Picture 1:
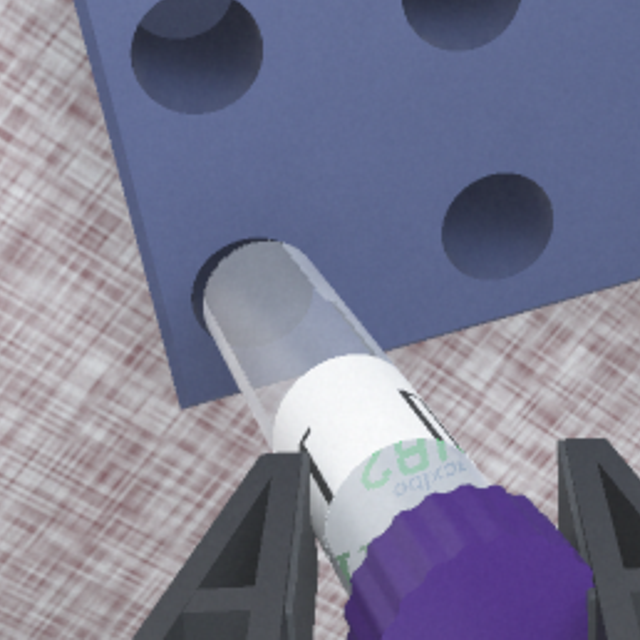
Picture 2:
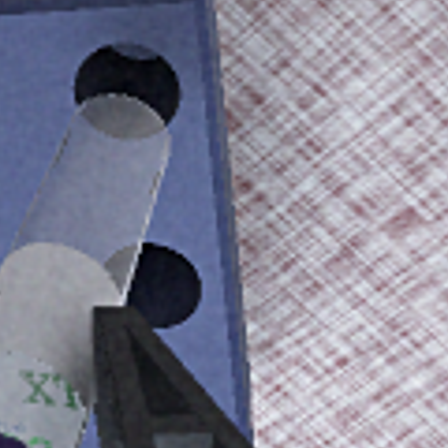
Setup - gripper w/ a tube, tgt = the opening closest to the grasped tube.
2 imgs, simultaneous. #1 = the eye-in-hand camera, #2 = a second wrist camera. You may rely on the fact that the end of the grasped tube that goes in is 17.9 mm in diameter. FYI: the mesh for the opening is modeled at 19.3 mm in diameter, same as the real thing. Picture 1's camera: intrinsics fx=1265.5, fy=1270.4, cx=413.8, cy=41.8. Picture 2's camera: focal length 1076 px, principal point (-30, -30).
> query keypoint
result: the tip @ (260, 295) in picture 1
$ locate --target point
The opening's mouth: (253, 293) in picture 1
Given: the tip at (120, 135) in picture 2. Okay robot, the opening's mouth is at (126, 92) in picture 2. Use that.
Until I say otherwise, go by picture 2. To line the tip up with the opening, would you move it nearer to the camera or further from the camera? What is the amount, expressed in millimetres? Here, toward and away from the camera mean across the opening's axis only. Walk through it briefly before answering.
Picture 2: tip at (120, 135), opening at (126, 92)
Picture 1: tip at (260, 295), opening at (253, 293)
Let g be the gap along the axis, d the offset away from picture 2's camera, and s the offset to the right in picture 2
s ≈ 0.3 mm
In picture 2 it looks 7.7 mm out along the axis: 0.43 g + 0.9 d = 7.7
In picture 1 it looks 0.7 mm out along the axis: 0.49 g - 0.83 d - 0.27 s = 0.7
Solving: g = 8.9 mm, d = 4.3 mm
Answer: 4.3 mm nearer

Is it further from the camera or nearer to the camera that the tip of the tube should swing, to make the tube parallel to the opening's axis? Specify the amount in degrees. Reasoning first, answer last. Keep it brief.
Tip at (120, 135)
50 mm back along its center line: (43, 334)
If it were straight, that would be at (86, 310)
The difference has a component of 37.1 px further from the camera
At about 6.21 px/mm, that's 37.1 / 6.21 = 6.0 mm
Its back end leans asin(6.0 / 50) = 7° that way, so its tip points nearer to the camera
Answer: 7 deg further
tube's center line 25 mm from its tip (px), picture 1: (306, 366)
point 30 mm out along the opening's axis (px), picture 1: (281, 400)
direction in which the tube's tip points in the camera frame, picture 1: [-0.35, -0.19, 0.92]
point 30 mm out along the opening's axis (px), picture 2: (110, 174)
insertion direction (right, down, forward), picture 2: [0.22, -0.32, 0.92]
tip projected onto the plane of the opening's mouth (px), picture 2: (124, 113)
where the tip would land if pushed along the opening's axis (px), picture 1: (253, 268)

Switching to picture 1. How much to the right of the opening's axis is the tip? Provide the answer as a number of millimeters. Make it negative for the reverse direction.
1.0

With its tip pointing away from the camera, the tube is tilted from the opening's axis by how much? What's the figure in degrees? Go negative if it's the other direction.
5

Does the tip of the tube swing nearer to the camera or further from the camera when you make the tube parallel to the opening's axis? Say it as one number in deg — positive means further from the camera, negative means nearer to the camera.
-5
